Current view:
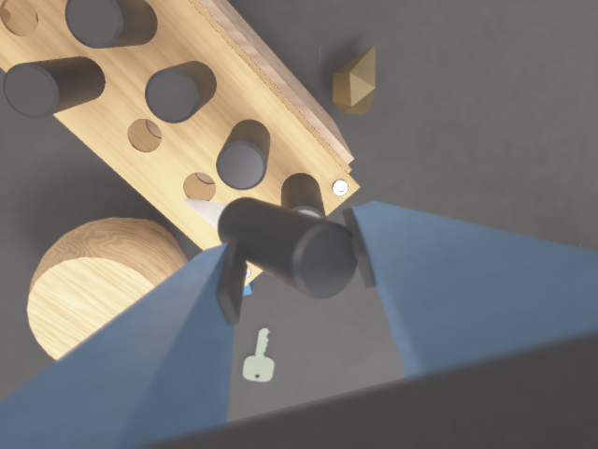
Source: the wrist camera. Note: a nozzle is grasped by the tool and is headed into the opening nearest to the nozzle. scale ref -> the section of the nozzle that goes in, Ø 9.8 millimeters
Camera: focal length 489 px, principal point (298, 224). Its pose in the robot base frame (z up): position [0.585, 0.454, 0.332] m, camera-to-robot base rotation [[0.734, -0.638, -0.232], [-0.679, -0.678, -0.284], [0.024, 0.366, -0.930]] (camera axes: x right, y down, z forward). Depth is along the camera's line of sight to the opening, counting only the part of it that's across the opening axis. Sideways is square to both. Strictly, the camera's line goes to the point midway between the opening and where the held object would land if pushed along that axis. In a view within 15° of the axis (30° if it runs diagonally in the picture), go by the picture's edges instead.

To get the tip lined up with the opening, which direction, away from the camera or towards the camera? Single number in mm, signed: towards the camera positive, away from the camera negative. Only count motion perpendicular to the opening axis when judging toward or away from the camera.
-2.0
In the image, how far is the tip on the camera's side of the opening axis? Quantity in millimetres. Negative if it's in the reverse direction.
2.0
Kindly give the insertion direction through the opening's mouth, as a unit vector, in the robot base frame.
[0.00, 0.00, -1.00]
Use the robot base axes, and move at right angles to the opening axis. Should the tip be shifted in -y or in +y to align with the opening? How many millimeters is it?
1.9 mm -y
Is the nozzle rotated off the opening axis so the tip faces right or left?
left
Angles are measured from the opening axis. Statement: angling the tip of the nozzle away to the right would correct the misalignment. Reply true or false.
true
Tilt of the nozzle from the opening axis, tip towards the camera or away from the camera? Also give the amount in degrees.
24° away
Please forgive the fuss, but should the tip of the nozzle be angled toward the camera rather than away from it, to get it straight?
Yes
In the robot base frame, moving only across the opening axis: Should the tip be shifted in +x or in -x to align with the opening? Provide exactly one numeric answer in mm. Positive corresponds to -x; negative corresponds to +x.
1.5
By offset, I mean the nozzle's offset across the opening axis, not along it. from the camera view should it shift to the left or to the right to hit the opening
to the right
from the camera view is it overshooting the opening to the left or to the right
to the left
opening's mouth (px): (199, 188)
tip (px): (187, 201)
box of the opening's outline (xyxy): [183, 172, 215, 203]
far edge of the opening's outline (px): (191, 201)
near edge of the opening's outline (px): (207, 174)
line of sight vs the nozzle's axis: 19°
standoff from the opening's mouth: 22.7 mm
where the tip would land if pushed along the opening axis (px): (198, 181)
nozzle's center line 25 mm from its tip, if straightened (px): (170, 229)
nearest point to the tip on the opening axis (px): (188, 208)
